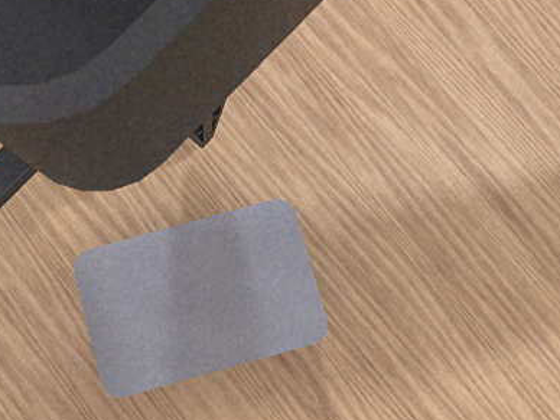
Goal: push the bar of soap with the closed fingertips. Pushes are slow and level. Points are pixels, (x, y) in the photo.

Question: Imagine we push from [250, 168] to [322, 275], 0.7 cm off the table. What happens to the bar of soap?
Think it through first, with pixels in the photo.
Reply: In the photo, it goes mostly down.
The center of mass is at [200, 296].
The push's line passes right of the center of mass.
Pushing down, right of the center of mass, turns it clockwise.
Answer: It slides, and turns clockwise by about 35° (seen from above).
